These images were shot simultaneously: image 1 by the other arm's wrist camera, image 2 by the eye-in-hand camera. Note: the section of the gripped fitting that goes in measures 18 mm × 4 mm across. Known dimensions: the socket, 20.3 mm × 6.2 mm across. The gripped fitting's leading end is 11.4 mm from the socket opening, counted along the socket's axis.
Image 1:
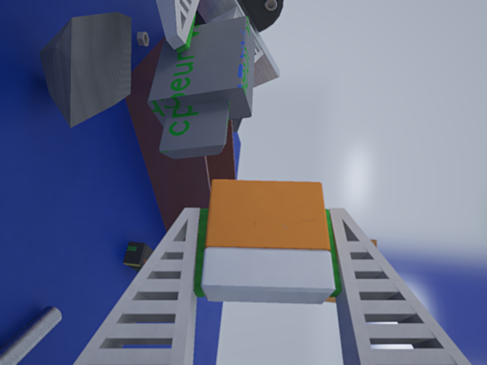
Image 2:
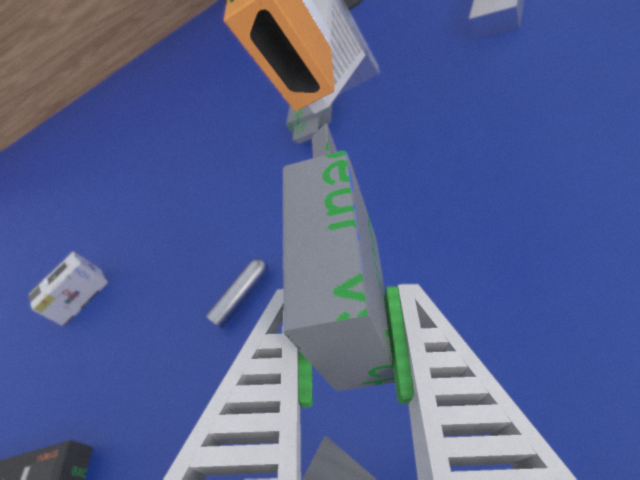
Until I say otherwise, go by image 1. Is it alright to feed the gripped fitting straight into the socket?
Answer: No. Tilt the gripped fitting's rear end 2 degrees away from the camera, pivoting on its leading end. Twist it 13 degrees counterclockwise, as seen from its rear end. Move the gripped fitting 18.1 mm right and 1.7 mm toward the camera. Then slide it straight in.

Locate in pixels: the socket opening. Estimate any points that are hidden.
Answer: (265, 191)

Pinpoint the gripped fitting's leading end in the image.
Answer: (193, 152)

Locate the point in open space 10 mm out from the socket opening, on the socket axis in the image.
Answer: (265, 157)

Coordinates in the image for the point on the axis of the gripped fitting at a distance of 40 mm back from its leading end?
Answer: (209, 50)

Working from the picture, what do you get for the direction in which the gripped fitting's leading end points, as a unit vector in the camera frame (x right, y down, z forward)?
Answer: [-0.05, 0.86, -0.51]

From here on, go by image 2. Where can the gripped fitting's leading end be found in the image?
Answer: (329, 156)

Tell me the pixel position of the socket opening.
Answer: (283, 58)

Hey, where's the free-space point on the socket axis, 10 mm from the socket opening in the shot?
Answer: (282, 89)

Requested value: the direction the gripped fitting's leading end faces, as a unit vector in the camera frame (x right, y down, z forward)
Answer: [-0.05, -0.80, 0.60]

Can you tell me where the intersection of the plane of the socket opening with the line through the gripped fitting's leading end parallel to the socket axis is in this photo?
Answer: (327, 121)

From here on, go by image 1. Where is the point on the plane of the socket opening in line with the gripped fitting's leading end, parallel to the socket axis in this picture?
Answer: (188, 190)
